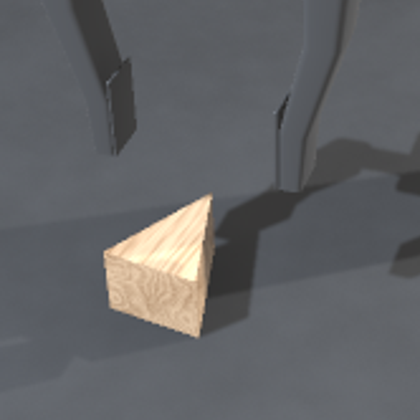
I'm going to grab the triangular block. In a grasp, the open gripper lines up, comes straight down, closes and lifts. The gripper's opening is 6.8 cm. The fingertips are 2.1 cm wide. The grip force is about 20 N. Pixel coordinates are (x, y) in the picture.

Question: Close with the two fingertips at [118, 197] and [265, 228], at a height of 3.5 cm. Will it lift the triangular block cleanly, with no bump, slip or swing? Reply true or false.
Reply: false
